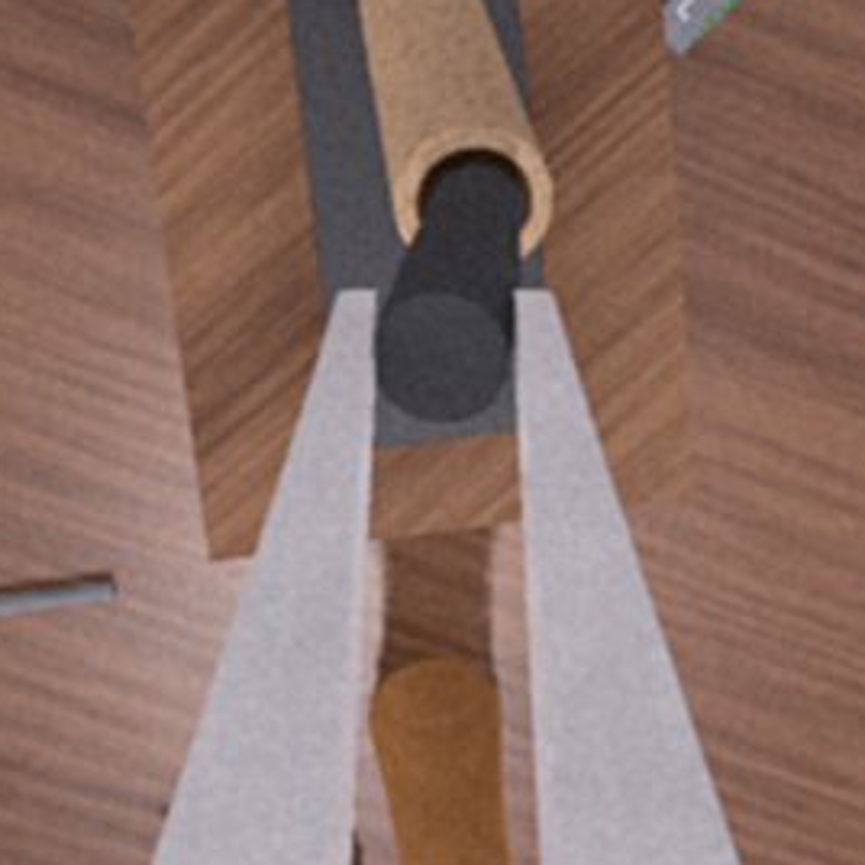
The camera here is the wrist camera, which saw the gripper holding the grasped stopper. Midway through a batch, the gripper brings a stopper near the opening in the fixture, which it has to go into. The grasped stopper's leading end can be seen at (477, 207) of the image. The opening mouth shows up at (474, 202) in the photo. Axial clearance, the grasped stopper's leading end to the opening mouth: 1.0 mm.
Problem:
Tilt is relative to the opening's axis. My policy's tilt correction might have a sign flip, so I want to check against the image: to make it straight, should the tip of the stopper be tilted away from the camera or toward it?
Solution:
The tip should be tilted toward the camera.
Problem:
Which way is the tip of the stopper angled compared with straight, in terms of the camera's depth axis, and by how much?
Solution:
Away from the camera, 3.8°
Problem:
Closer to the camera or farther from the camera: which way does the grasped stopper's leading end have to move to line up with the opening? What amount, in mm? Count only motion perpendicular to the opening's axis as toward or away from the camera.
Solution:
0.2 mm closer
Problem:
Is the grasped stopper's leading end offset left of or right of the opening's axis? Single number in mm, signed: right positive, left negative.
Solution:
0.2
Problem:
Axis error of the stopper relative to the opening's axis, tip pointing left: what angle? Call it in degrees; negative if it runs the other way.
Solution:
-10.6
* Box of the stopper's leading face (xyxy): [433, 165, 522, 249]
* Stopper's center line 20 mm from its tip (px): (457, 287)
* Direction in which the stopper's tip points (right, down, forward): [0.11, -0.23, 0.97]
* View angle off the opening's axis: 22.6°
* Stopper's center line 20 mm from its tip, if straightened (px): (501, 291)
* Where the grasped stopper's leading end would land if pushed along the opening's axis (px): (476, 203)
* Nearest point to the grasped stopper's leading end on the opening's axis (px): (475, 206)
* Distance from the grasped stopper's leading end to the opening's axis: 0.3 mm
